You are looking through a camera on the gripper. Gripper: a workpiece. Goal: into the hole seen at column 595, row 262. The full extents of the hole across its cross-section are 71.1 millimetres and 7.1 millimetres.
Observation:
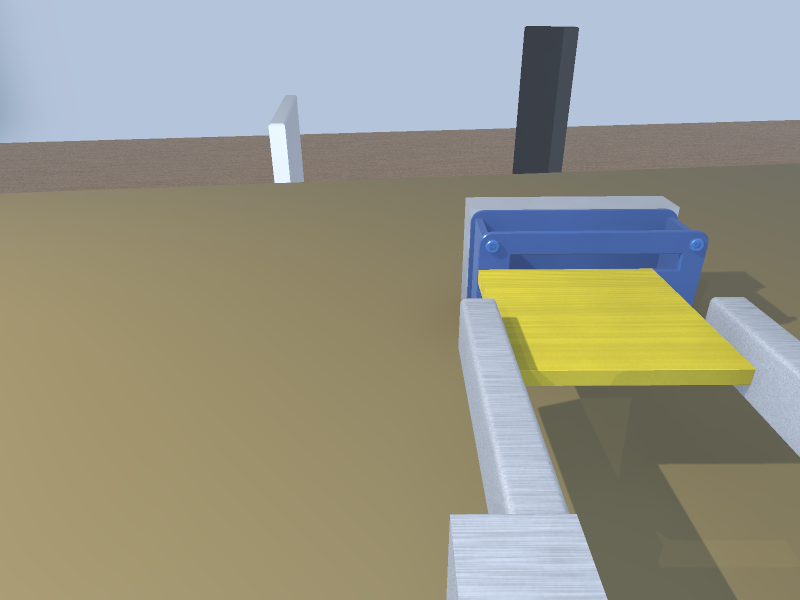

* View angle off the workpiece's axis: 29 degrees
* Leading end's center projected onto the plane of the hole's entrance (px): (557, 264)
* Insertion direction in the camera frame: [0.00, -0.45, 0.89]
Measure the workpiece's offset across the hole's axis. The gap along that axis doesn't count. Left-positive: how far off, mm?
15.9 mm
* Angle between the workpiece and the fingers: 0 degrees
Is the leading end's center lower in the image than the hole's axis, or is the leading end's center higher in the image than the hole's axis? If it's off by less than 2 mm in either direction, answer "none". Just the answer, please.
none
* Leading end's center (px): (564, 275)
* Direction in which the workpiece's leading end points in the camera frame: [0.00, -0.44, 0.90]
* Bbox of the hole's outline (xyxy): [510, 254, 681, 271]
